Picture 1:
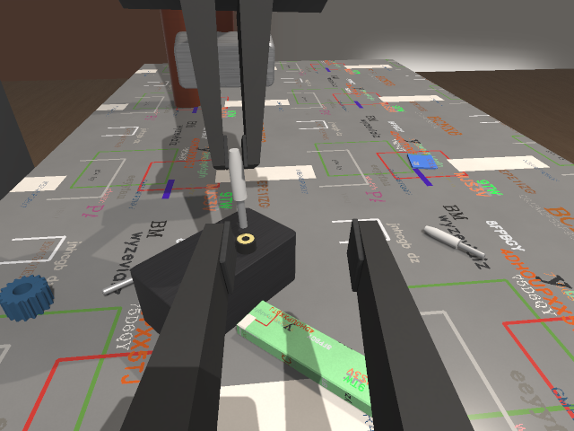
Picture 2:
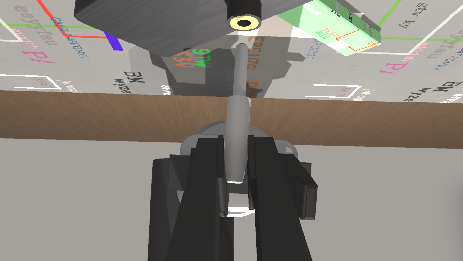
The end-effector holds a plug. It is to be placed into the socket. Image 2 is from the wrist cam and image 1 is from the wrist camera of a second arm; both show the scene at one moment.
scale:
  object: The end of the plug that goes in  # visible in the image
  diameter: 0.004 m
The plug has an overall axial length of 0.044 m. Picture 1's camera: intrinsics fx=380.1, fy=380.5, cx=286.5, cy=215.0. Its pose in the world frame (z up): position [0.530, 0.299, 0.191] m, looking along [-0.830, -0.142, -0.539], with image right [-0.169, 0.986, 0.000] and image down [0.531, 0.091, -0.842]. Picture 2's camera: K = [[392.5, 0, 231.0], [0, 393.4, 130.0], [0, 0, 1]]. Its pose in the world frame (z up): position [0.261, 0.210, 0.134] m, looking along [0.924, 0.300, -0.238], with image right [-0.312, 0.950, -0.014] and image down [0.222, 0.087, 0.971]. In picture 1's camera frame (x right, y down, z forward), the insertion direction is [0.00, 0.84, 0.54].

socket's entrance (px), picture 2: (244, 23)
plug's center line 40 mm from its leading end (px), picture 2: (235, 170)
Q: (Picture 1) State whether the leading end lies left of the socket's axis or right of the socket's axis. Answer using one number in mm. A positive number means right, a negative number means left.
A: -0.5
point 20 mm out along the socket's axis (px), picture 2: (243, 81)
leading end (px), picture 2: (242, 45)
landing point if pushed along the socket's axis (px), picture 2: (242, 23)
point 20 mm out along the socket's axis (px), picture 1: (243, 206)
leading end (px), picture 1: (243, 227)
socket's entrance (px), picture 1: (245, 238)
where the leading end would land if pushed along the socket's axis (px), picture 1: (244, 238)
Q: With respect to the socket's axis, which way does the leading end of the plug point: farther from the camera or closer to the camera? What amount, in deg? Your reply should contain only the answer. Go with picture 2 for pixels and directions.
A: 0°
